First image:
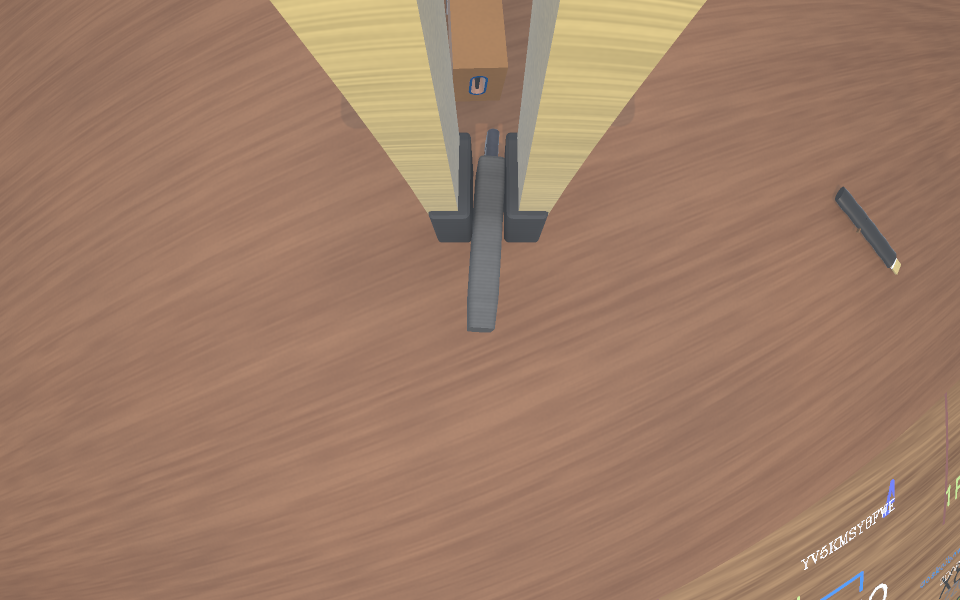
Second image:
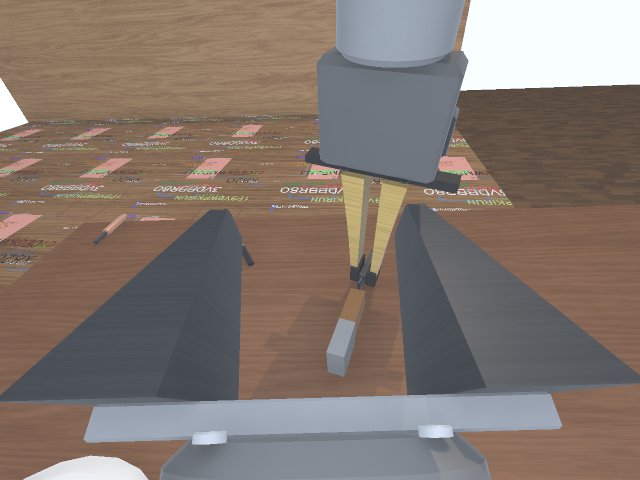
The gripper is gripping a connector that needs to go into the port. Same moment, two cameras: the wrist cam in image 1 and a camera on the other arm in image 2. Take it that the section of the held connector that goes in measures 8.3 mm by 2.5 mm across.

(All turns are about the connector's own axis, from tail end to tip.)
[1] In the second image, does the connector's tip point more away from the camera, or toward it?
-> toward
